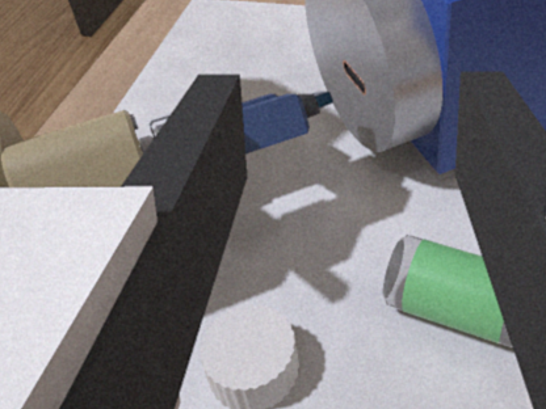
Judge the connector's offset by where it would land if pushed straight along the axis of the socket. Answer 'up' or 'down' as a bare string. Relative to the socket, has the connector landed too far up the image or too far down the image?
down

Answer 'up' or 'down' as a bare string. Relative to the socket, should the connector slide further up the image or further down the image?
up

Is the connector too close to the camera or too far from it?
Too close

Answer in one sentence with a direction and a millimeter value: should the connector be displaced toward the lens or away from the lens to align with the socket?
It should be displaced 6.8 mm away from the lens.

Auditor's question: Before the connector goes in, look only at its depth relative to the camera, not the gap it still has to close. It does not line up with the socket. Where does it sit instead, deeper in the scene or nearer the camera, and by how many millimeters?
Nearer the camera, 6.8 mm
